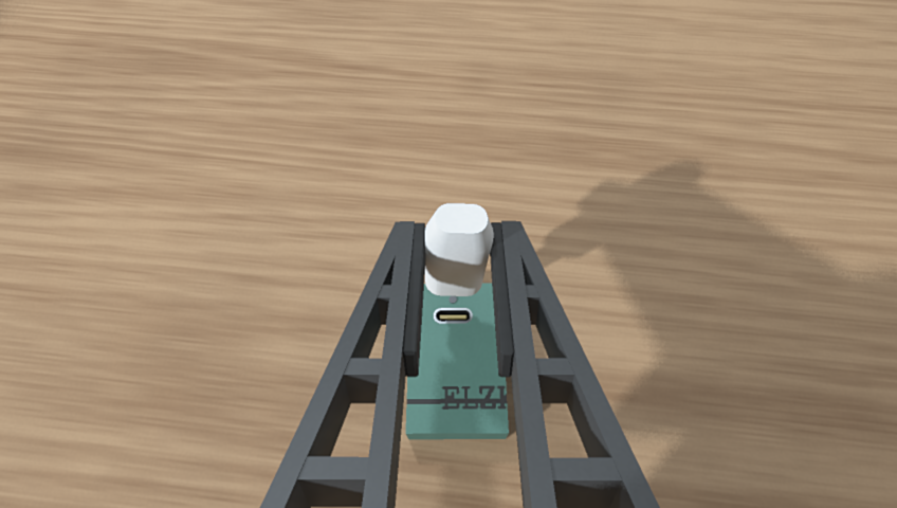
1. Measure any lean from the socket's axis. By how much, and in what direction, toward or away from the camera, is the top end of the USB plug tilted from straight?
2.1° toward the camera
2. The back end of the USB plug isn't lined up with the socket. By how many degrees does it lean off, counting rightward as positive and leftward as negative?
+3.3°
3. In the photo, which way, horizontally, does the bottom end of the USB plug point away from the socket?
Left
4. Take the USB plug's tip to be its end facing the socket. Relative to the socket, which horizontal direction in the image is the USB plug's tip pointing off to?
Left
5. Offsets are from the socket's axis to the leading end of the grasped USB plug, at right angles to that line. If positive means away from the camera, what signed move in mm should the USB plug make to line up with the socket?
-3 mm
